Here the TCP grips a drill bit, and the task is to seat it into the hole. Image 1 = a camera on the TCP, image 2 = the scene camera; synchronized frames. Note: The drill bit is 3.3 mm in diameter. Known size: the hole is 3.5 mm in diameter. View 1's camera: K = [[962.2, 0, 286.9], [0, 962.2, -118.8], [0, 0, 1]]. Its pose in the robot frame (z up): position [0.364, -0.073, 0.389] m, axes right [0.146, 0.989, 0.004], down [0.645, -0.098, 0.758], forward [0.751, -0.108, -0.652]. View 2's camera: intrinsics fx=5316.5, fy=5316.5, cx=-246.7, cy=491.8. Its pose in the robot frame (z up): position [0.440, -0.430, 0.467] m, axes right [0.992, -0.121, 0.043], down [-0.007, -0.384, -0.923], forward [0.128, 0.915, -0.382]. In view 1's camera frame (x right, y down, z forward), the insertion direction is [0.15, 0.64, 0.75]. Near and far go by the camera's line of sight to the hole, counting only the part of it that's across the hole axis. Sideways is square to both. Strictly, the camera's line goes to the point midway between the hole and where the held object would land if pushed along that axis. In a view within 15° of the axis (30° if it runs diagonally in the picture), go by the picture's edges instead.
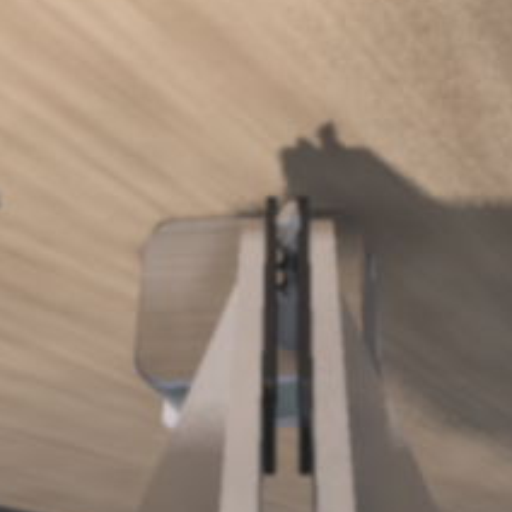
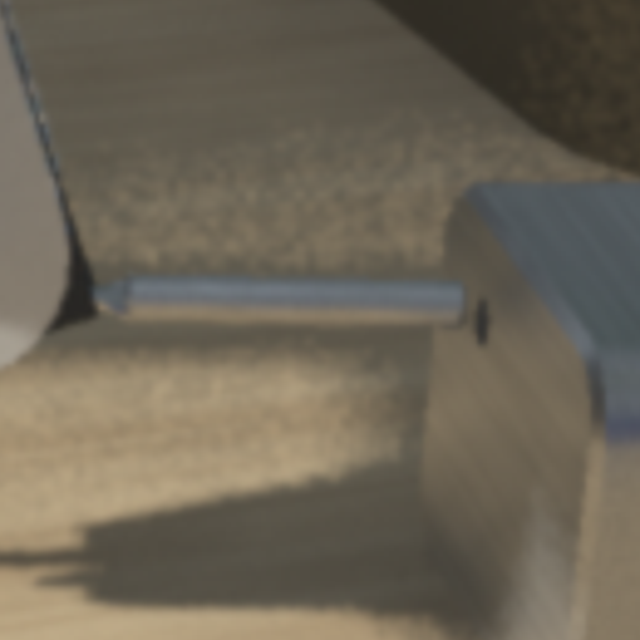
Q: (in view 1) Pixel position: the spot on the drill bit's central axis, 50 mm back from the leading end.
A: (287, 216)
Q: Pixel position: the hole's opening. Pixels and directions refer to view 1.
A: (293, 333)
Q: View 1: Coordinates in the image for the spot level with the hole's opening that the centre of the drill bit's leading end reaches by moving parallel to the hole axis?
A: (288, 343)
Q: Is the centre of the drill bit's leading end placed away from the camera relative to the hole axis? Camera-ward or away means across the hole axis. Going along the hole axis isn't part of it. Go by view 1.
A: no
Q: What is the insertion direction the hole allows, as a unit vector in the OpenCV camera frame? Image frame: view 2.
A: [0.99, -0.01, 0.13]
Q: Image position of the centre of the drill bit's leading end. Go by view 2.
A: (463, 305)
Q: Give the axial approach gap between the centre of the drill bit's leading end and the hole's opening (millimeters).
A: 1.6 mm
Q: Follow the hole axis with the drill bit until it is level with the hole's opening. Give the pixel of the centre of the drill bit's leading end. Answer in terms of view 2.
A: (487, 305)
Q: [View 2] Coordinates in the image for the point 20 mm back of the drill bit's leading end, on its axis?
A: (171, 299)
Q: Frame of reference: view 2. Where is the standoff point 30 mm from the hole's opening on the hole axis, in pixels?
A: (52, 323)
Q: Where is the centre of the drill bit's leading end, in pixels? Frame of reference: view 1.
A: (287, 340)
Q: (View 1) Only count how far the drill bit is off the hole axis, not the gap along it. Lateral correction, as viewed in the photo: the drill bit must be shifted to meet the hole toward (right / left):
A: Right
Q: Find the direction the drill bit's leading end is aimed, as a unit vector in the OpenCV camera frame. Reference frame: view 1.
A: [0.00, 0.67, 0.74]
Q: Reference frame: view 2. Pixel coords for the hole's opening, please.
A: (482, 321)
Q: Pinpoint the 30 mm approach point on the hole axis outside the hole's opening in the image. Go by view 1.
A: (264, 273)
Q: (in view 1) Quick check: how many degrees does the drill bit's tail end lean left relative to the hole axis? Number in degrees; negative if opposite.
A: -8
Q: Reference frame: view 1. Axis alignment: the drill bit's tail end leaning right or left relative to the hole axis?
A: right
